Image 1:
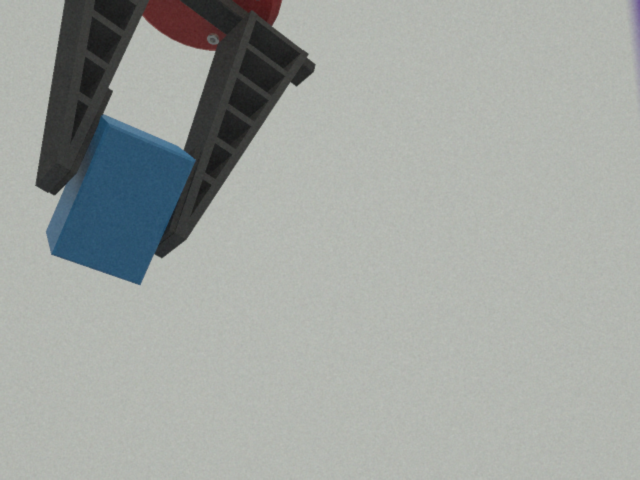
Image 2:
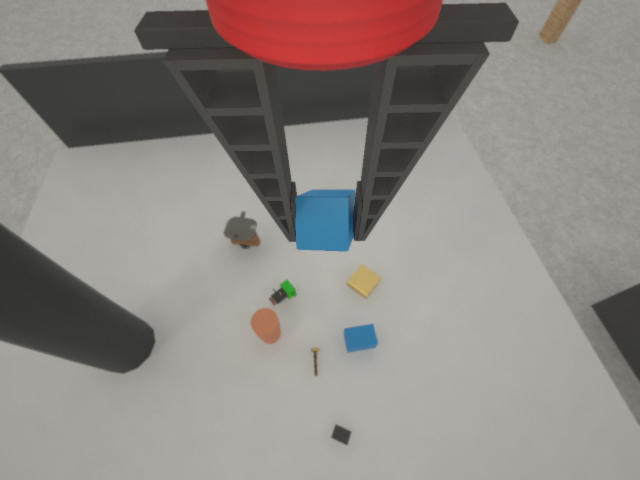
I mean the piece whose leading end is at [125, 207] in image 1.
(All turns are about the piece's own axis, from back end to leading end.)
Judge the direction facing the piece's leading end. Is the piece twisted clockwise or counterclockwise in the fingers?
Counterclockwise
